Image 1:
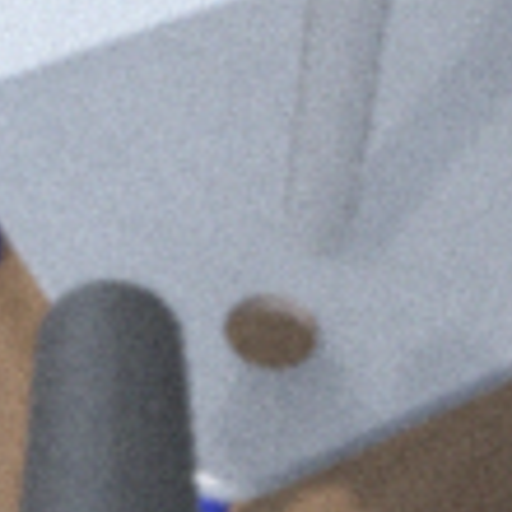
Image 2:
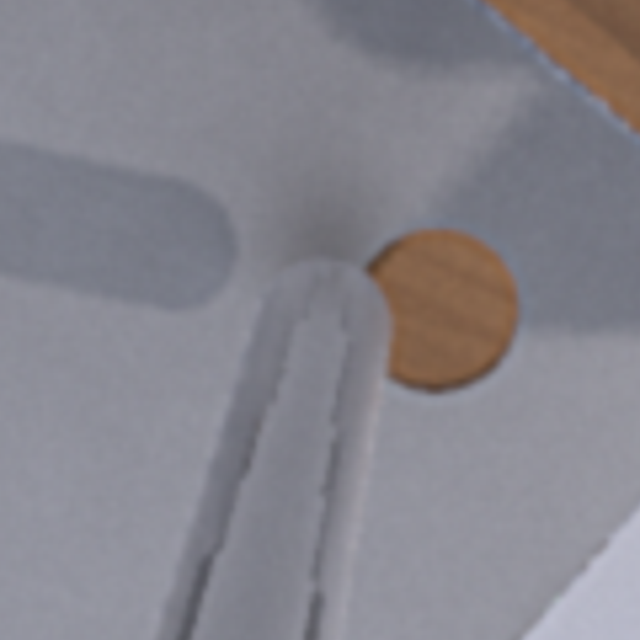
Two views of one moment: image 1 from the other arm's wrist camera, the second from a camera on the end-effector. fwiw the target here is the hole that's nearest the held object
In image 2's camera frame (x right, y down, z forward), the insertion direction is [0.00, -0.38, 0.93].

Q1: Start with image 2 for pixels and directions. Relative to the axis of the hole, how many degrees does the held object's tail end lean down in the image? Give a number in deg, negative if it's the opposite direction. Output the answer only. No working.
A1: 2
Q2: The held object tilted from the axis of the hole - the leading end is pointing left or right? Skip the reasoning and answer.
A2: right
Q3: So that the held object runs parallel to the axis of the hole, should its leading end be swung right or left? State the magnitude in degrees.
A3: 2° left
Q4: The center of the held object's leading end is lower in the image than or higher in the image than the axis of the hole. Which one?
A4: higher
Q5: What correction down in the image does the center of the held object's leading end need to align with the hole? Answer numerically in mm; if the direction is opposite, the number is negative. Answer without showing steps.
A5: 1.8
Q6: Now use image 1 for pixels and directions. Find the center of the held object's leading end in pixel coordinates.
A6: (316, 227)
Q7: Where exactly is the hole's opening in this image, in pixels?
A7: (271, 331)
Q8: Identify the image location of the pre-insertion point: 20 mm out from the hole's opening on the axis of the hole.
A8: (289, 224)
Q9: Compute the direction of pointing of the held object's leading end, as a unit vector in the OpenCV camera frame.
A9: [-0.02, 0.66, 0.75]
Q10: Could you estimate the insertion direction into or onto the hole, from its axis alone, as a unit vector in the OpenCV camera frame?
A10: [-0.04, 0.62, 0.79]
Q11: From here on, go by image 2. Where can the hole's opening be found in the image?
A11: (436, 312)
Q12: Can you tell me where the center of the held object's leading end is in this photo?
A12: (322, 326)
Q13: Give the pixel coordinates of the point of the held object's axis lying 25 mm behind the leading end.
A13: (296, 435)
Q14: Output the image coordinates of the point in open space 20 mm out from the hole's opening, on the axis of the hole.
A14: (439, 381)
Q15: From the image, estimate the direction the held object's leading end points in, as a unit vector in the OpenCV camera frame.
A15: [0.04, -0.41, 0.91]
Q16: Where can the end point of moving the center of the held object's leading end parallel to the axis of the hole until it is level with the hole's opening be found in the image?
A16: (326, 287)
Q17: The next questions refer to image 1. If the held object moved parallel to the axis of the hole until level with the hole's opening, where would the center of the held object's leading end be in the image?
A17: (304, 290)
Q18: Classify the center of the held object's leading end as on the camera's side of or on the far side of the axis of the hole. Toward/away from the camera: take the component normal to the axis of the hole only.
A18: far side
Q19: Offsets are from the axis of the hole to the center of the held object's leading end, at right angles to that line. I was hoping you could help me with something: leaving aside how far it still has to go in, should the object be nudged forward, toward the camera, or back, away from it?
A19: forward
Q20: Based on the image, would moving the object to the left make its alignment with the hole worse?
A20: No
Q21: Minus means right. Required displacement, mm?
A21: 3.1 mm
